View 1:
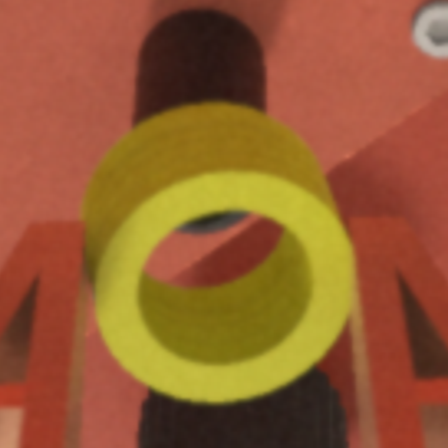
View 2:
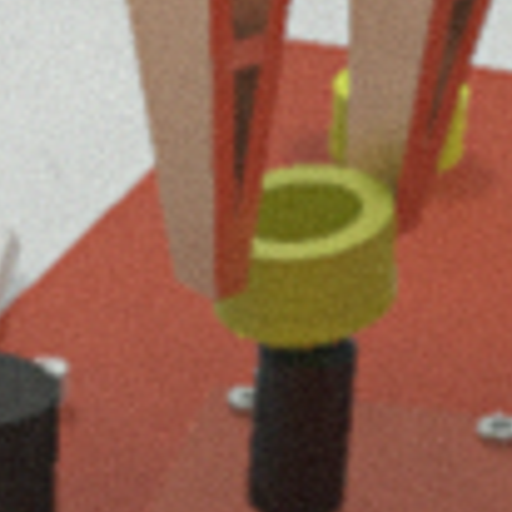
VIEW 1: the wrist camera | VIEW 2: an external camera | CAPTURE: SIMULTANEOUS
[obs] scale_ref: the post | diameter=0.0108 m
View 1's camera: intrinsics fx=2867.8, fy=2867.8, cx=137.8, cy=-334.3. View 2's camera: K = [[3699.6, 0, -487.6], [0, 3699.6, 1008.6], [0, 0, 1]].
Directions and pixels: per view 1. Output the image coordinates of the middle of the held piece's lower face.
(204, 214)

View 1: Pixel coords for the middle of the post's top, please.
(196, 187)

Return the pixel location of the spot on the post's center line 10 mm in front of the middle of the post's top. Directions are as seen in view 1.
(194, 255)

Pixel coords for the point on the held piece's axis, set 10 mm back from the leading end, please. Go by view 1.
(224, 285)

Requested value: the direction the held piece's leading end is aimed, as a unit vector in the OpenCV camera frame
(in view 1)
[-0.13, -0.33, 0.93]

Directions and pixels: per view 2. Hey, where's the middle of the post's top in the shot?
(309, 329)

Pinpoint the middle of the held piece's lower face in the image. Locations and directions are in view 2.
(305, 299)

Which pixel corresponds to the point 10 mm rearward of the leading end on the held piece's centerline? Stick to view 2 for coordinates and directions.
(299, 215)

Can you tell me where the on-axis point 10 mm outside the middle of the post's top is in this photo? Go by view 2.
(316, 241)

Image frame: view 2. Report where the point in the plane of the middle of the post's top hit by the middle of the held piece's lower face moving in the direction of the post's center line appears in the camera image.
(302, 330)

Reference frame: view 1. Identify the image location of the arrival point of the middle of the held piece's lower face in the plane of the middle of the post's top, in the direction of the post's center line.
(204, 190)

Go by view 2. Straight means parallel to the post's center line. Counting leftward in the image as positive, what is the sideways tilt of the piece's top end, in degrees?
7°

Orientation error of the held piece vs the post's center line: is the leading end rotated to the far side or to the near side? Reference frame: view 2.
Far side

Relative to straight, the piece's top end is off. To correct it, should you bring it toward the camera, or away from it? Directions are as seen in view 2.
away
